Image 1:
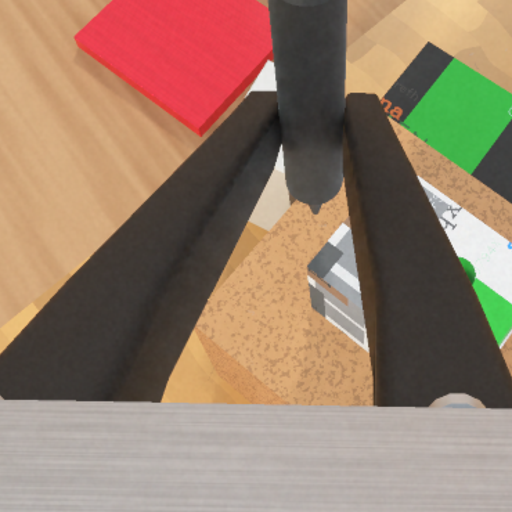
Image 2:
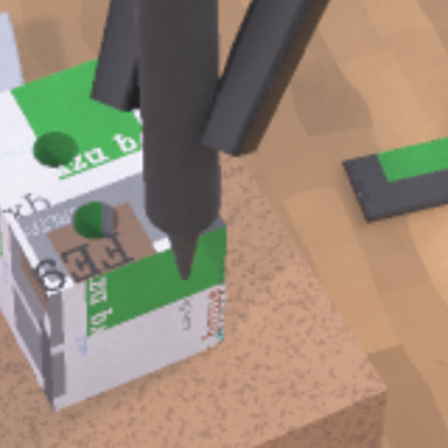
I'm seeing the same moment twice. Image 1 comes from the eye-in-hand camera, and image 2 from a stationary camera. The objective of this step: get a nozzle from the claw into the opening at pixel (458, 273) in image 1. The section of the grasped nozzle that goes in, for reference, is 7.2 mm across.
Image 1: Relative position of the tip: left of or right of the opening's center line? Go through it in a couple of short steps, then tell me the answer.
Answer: Tip at (315, 211), opening at (458, 273)
Gap along the axis ≈ 0.2 mm
Pushed straight in, it lands at (315, 212)
Its miss has a component of 147.8 px left
Scale that way ≈ 4.52 px/mm
Offset = 147.8 / 4.52 = 32.7 mm
So: Left

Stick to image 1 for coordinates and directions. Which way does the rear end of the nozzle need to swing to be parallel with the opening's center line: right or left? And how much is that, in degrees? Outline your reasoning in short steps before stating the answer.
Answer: Tip at (315, 211)
50 mm back along its center line: (311, 109)
If it were straight, that would be at (307, 114)
The difference has a component of 3.3 px right
At about 5.51 px/mm, that's 3.3 / 5.51 = 0.6 mm
Its rear end leans asin(0.6 / 50) = 1° that way, so its tip points left
So: Left, 1°

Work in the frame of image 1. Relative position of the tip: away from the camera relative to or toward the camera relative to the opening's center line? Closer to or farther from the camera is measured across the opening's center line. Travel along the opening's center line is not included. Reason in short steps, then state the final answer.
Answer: Image 1: tip at (315, 211), opening at (458, 273)
Image 2: tip at (184, 276), opening at (55, 149)
Let g be the gap along the axis, d the offset away from image 1's camera, and s the offset to the right in image 1
s ≈ -32.7 mm
In image 1 it looks 2.8 mm out along the axis: 0.31 g + 0.92 d + 0.22 s = 2.8
In image 2 it looks -21.6 mm out along the axis: 0.63 g - 0.62 d + 0.46 s = -21.6
Solving: g = 0.2 mm, d = 10.8 mm
So: Away

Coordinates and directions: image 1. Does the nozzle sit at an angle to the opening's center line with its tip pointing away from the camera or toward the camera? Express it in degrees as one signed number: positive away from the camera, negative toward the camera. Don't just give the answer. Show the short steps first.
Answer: If it were straight, the nozzle would be seen about 20° from end-on
It's seen about 22° from end-on
Its rear end leans 22 - 20 = 2° away from the camera, so its tip points toward the camera
So: -2
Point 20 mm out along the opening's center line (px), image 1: (467, 244)
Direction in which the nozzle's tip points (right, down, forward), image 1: [-0.05, 0.50, 0.86]
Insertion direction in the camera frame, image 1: [-0.03, 0.49, 0.87]
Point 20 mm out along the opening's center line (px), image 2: (51, 71)
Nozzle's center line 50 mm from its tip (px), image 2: (179, 76)
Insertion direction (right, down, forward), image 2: [-0.02, 0.74, 0.67]
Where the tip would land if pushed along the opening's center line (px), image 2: (184, 277)

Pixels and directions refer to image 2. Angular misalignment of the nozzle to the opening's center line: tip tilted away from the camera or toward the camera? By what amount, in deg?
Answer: Away, 1°
